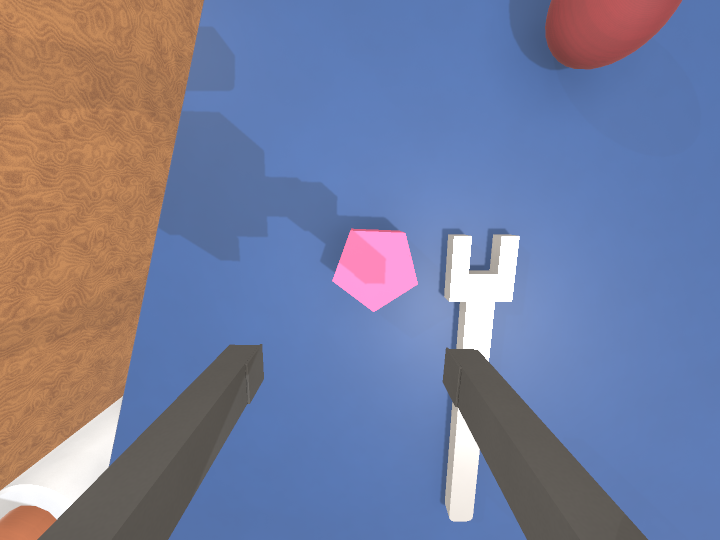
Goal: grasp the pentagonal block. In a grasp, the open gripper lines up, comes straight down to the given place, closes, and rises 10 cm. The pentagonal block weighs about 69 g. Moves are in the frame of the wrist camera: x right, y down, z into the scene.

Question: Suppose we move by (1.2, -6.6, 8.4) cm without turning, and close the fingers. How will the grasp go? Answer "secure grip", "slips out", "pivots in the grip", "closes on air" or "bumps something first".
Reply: secure grip

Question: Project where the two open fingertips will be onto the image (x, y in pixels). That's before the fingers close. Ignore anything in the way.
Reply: (318, 239) and (426, 242)
